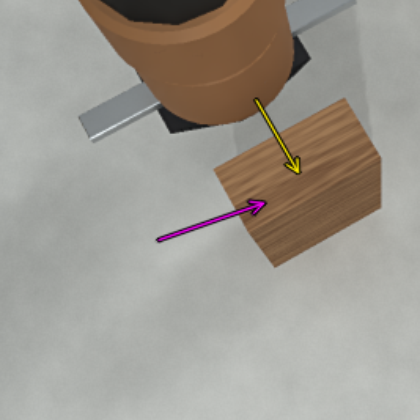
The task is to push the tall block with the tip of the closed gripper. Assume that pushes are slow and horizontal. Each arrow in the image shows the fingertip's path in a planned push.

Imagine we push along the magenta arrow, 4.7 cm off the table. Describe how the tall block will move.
It slides along with almost no turn.
